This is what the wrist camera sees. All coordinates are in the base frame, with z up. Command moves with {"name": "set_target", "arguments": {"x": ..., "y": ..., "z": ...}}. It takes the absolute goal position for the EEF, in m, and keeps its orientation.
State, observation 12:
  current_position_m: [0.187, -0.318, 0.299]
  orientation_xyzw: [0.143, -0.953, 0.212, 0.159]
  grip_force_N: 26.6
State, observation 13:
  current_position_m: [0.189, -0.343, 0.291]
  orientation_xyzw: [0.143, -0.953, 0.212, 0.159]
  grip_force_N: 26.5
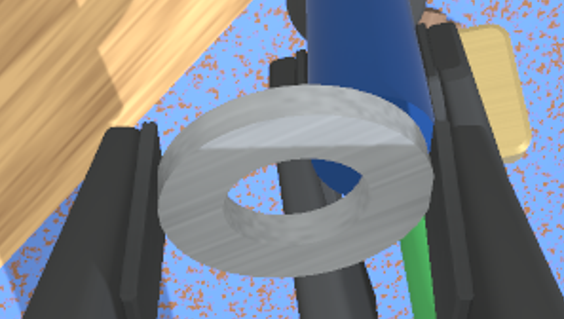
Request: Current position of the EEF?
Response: [0.189, -0.343, 0.291]
